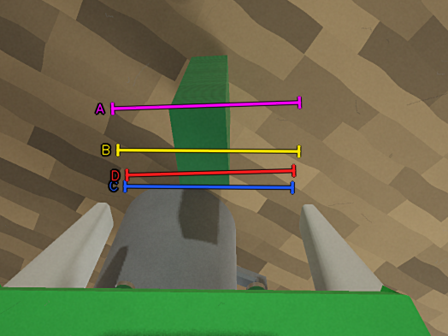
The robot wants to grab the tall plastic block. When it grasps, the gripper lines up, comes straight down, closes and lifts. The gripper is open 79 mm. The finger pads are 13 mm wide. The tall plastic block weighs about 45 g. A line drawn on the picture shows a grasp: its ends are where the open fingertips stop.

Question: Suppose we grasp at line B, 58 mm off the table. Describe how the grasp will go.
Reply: It's held firmly, and lifts cleanly.
